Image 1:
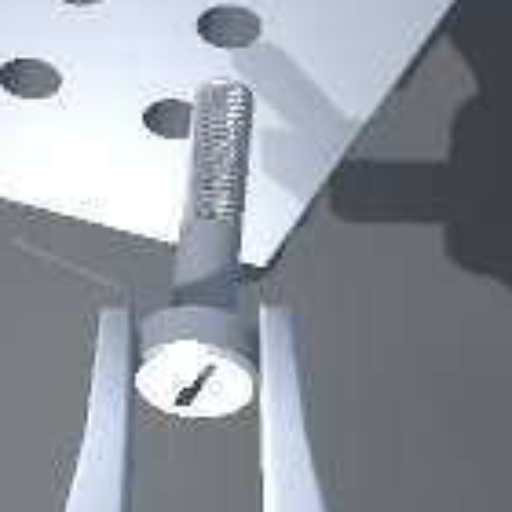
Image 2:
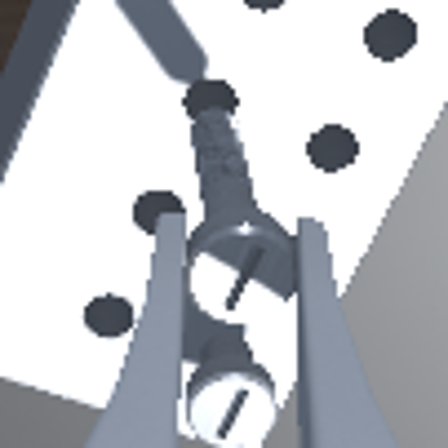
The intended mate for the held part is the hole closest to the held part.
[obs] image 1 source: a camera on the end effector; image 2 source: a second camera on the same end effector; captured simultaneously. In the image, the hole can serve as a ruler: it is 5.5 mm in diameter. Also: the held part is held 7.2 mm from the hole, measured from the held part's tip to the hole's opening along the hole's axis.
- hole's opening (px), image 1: [229, 26]
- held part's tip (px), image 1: [224, 96]
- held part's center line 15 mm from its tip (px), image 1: [209, 246]
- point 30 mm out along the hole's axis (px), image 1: [213, 329]
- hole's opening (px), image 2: [210, 102]
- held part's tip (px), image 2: [215, 130]
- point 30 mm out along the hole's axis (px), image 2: [226, 256]
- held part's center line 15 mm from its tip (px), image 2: [229, 206]
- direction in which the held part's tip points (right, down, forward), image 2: [-0.15, -0.52, 0.84]
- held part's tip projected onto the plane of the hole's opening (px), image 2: [211, 97]
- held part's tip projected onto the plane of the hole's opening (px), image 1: [227, 30]

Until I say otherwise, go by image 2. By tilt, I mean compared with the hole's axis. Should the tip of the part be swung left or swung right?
It should be swung right.

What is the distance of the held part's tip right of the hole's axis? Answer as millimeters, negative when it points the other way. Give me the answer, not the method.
0

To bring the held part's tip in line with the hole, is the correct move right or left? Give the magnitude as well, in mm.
0 mm

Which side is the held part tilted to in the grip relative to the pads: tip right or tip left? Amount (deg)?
5.0° left

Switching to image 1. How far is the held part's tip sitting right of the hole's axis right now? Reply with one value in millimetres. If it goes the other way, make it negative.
0
